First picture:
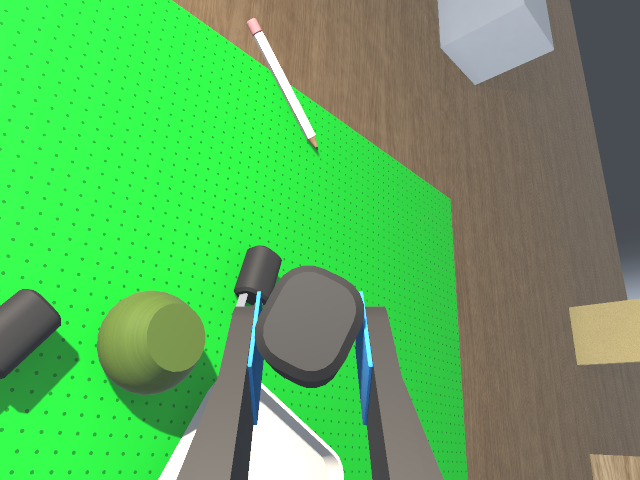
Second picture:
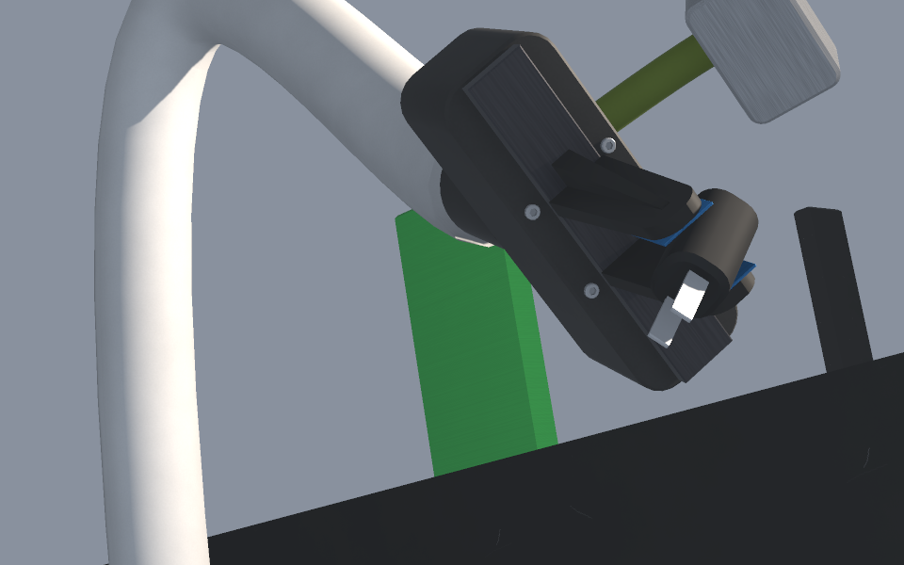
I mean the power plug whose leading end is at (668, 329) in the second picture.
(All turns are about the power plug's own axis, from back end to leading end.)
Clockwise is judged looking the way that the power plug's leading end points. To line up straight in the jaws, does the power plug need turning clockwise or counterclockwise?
Counterclockwise
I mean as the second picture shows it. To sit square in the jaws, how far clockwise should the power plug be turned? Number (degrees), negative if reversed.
27
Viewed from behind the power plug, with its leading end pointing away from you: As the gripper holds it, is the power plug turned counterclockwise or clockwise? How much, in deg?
27 deg clockwise
